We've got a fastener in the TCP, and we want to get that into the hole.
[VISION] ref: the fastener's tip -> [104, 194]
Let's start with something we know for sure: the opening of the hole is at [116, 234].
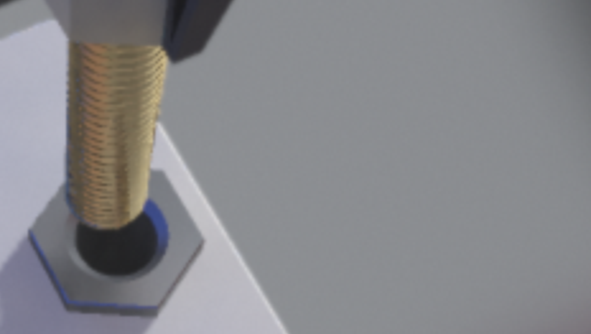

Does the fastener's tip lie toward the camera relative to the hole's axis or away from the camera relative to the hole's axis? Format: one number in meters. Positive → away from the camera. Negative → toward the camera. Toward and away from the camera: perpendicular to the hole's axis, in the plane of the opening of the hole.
0.0046

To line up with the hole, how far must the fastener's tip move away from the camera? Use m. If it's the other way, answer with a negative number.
-0.0046

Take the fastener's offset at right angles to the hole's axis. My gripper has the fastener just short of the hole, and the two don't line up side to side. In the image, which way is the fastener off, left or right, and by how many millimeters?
Left, 3.1 mm
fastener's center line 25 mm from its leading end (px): [110, 130]
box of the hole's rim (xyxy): [74, 196, 158, 272]
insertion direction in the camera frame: [0.02, 0.43, 0.90]
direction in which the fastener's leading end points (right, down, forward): [0.02, 0.43, 0.90]
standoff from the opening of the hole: 0.0077 m
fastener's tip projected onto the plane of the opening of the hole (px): [103, 211]
